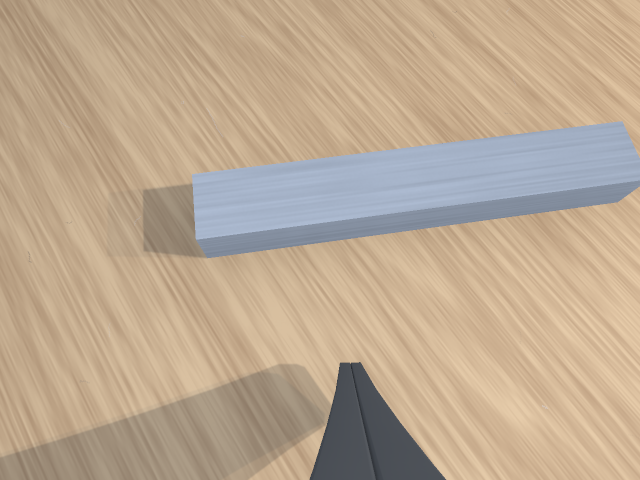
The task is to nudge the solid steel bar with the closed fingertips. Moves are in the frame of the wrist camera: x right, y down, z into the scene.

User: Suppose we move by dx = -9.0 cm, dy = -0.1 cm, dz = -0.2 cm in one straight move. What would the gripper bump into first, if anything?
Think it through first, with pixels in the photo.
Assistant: Path of the gripper's tip: (349, 388) to (34, 388)
Height above the table: 0.9 cm to 0.9 cm
Nothing is in the way.
Answer: Nothing

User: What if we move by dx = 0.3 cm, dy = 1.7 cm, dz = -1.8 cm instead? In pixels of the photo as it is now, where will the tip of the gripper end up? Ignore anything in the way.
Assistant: (367, 478)
